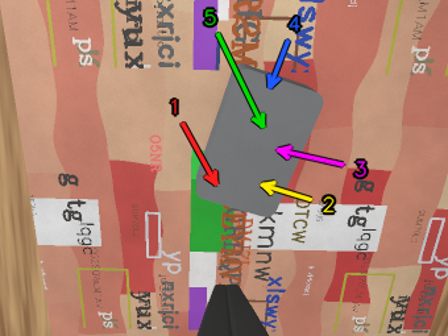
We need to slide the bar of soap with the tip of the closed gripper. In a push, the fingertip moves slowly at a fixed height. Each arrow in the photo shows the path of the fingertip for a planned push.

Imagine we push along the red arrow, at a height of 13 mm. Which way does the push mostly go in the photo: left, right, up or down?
down

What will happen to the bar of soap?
It slides, and turns counterclockwise by about 20° (seen from above).
